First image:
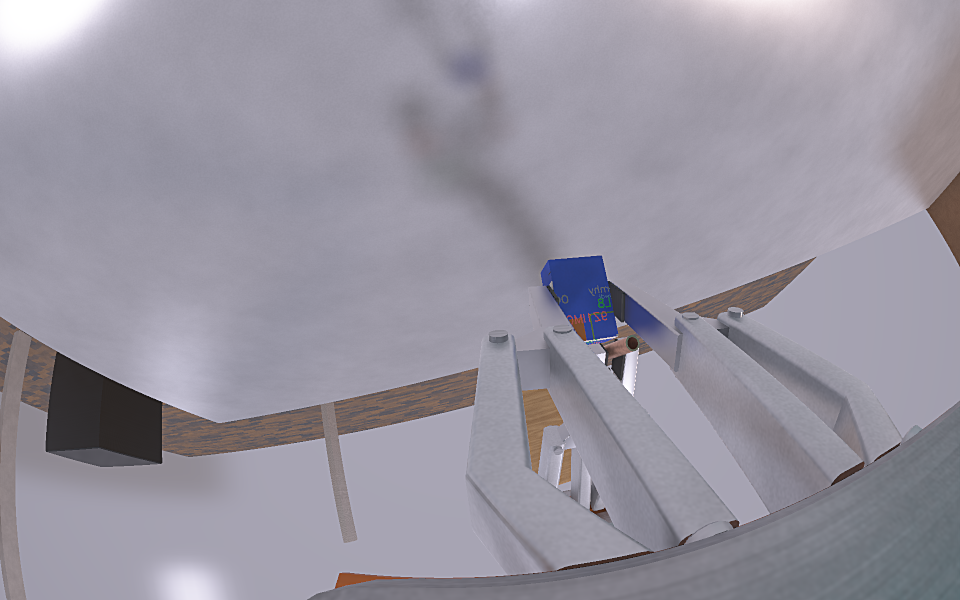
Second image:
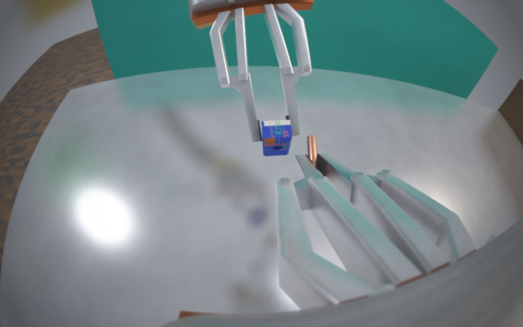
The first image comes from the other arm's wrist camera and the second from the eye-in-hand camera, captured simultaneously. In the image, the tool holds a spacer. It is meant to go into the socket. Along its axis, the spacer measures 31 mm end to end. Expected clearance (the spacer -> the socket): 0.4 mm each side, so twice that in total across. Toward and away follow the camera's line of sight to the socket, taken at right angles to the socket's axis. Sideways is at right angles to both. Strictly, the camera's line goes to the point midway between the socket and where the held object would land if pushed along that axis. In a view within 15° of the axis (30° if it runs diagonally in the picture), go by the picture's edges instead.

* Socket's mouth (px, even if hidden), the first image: (573, 313)
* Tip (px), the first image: (632, 343)
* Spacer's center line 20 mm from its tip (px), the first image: (610, 351)
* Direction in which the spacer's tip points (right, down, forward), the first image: [0.14, -0.30, -0.94]
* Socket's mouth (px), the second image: (277, 147)
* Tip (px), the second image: (311, 137)
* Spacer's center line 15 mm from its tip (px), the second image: (312, 157)
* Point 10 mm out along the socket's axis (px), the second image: (279, 160)
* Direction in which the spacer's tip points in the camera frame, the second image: [0.04, -0.92, 0.38]
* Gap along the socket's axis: 0.5 mm
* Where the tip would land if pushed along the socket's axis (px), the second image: (311, 136)
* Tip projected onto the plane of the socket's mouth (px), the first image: (633, 343)
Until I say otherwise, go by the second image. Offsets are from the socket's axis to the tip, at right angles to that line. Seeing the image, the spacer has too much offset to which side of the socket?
The right
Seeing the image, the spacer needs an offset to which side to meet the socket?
The left
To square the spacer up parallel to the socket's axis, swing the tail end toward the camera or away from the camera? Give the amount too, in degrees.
Away, 2°
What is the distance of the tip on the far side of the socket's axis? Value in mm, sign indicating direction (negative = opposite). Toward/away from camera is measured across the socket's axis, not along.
-10.8
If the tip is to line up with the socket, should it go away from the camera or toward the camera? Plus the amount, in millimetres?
Away, 10.8 mm
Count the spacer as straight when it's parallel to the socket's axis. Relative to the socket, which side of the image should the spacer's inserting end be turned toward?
Left
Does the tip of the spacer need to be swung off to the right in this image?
No.
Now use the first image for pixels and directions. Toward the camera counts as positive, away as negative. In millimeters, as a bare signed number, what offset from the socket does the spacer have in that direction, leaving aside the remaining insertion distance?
-16.7
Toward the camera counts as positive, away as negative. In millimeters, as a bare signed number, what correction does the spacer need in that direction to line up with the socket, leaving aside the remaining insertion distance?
16.7
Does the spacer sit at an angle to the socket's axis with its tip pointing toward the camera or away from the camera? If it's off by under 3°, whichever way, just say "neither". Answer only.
Away
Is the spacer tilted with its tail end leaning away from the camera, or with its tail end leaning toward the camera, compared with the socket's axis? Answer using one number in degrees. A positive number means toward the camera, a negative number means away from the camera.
+6
